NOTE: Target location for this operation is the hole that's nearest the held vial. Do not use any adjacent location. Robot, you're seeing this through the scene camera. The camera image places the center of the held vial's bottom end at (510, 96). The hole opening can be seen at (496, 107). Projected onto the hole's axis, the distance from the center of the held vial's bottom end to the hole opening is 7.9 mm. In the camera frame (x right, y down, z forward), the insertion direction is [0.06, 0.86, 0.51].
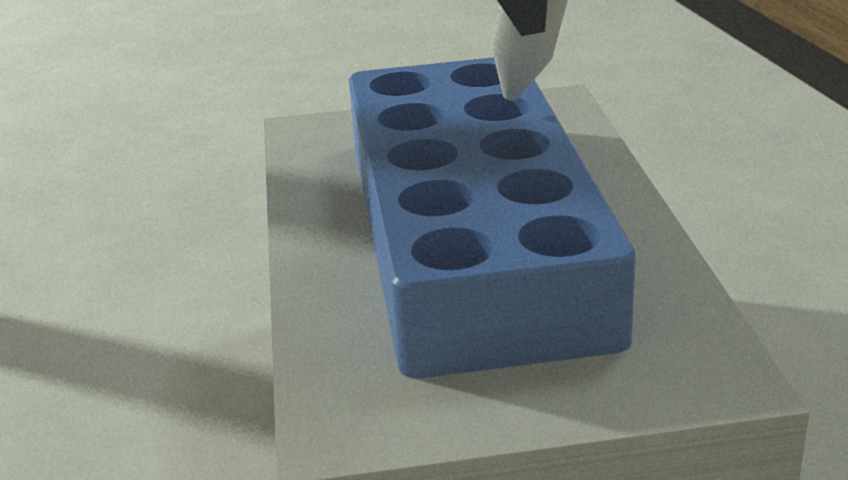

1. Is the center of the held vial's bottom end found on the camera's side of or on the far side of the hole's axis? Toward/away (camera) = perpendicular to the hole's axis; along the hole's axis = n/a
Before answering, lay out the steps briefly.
Bottom at (510, 96), hole at (496, 107)
Gap along the axis ≈ 7.9 mm
Pushed straight in, it lands at (510, 113)
Its miss has a component of 6.9 px towards the camera
Scale that way ≈ 0.96 px/mm
Offset = 6.9 / 0.96 = 7.2 mm
Final answer: camera's side
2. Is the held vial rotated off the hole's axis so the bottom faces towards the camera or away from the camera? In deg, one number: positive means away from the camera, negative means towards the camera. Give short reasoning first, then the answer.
If it were straight, the held vial would be seen about 67° from end-on
It's seen about 57° from end-on
Its rear end leans 67 - 57 = 10° towards the camera, so its bottom points away from the camera
Final answer: +10
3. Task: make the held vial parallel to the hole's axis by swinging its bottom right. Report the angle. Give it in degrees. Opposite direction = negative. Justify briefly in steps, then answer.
Bottom at (510, 96)
20 mm back along its center line: (520, 56)
If it were straight, that would be at (509, 51)
The difference has a component of 10.5 px right
At about 2.44 px/mm, that's 10.5 / 2.44 = 4.3 mm
Its rear end leans asin(4.3 / 20) = 12° that way, so its bottom points left
Final answer: +12
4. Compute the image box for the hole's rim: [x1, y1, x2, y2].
[463, 94, 529, 120]
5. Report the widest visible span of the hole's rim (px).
66
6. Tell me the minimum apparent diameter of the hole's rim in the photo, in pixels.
27
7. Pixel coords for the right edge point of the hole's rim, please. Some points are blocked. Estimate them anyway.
(529, 106)
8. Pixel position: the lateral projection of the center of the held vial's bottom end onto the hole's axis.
(496, 90)
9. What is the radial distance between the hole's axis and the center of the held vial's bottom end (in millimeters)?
9.4
